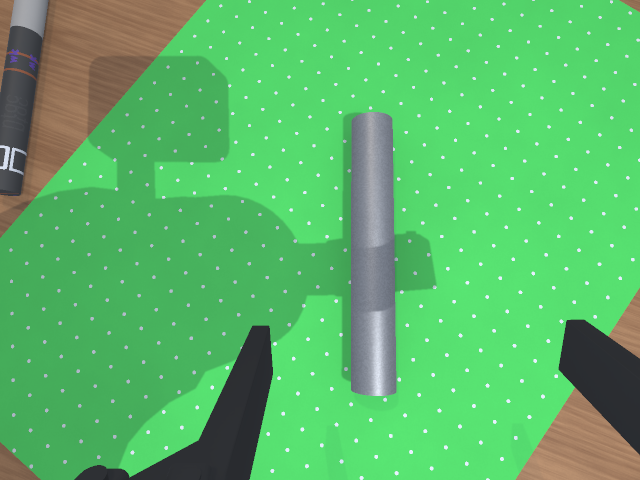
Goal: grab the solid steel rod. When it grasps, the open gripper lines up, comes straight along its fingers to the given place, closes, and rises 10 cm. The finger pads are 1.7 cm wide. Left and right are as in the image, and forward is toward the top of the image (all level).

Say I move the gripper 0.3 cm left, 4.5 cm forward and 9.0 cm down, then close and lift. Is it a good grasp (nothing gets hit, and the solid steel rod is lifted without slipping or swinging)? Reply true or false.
true

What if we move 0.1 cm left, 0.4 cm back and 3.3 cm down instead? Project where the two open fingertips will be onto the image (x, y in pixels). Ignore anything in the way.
(283, 349) and (509, 345)

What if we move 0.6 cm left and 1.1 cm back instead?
(251, 390) and (545, 386)
